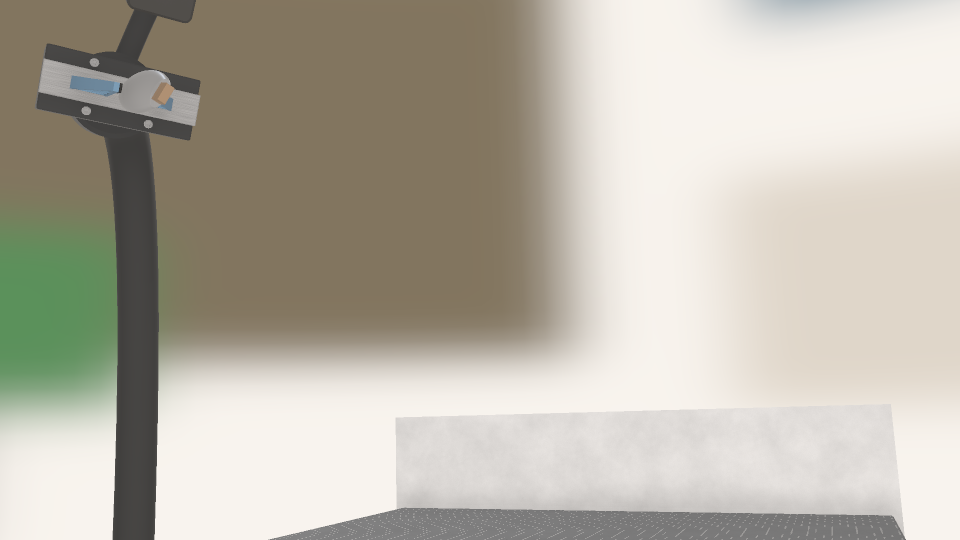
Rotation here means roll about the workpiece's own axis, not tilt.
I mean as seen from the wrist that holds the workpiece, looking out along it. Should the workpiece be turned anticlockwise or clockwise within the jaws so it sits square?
Clockwise
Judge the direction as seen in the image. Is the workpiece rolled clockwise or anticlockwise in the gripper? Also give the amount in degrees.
20.9° clockwise
